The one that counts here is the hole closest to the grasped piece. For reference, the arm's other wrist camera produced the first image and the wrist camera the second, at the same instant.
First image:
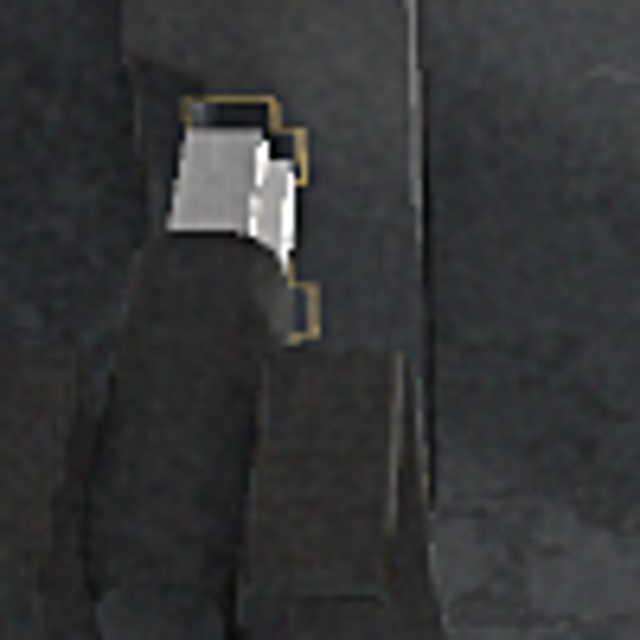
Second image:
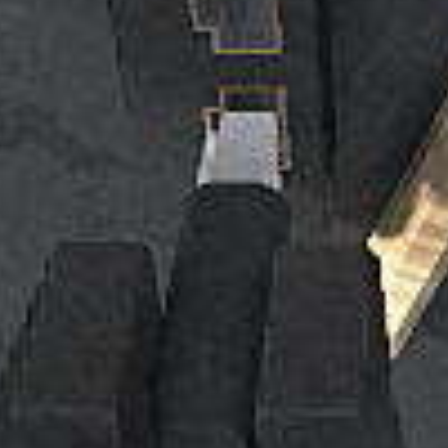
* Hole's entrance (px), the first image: (234, 155)
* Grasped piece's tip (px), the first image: (230, 181)
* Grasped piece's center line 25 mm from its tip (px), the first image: (200, 382)
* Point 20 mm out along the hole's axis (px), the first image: (211, 308)
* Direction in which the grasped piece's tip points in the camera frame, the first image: [0.02, -0.67, 0.75]
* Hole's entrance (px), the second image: (255, 128)
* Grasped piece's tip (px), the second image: (252, 147)
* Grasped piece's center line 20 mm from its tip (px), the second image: (236, 255)
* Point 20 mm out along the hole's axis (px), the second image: (239, 234)
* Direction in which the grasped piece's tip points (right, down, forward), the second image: [0.02, -0.65, 0.76]
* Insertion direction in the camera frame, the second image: [0.02, -0.65, 0.76]
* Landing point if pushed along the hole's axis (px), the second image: (255, 129)
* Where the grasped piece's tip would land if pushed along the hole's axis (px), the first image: (234, 155)

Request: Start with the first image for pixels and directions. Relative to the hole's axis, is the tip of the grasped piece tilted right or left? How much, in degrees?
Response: 0 deg

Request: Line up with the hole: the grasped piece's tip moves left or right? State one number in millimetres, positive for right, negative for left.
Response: 0.0
